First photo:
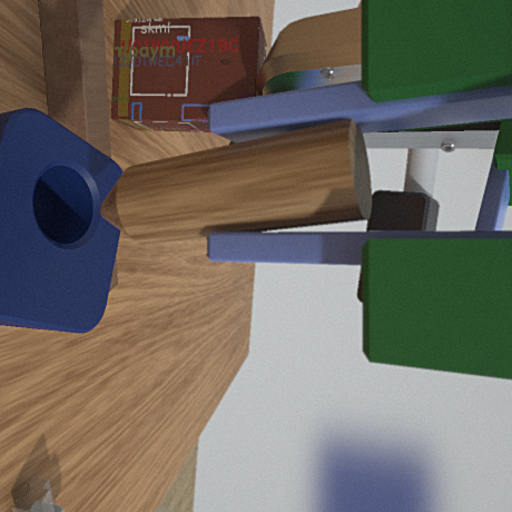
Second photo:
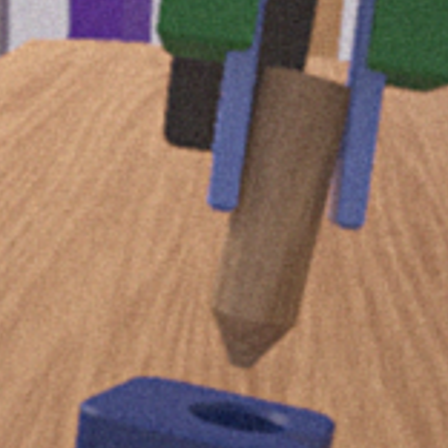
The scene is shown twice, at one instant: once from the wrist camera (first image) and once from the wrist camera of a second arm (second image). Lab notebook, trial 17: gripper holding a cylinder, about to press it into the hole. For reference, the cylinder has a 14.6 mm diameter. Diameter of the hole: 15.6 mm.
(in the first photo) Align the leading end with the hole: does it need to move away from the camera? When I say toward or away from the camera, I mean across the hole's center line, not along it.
no

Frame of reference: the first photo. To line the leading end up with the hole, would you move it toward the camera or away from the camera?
toward

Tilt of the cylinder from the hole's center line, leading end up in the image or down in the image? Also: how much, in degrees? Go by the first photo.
down, 4°

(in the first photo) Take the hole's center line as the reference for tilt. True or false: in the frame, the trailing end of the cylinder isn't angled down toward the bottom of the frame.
True

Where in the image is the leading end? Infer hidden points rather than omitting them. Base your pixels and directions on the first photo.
[106, 210]

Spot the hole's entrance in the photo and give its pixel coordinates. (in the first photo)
[69, 204]

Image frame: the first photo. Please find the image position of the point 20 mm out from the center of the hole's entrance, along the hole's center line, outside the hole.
[151, 198]

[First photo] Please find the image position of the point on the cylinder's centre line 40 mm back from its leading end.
[310, 177]

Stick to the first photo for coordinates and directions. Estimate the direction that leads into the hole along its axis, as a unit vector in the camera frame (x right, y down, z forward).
[-0.88, 0.03, 0.47]

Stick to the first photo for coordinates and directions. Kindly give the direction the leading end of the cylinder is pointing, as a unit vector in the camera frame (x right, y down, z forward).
[-0.88, 0.10, 0.47]

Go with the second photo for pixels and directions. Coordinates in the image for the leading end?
[239, 366]

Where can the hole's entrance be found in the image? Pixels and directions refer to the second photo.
[240, 416]

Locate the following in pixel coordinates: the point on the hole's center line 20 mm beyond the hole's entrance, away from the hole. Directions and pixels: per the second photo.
[260, 297]

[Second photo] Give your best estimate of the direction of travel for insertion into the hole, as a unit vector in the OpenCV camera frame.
[-0.16, 0.98, 0.15]

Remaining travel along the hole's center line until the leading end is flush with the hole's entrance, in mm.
8.6 mm

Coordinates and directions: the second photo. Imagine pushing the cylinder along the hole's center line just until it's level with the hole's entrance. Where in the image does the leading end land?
[231, 416]

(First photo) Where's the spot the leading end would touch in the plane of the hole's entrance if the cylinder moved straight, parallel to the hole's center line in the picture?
[73, 212]

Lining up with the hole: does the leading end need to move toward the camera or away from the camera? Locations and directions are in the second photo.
away
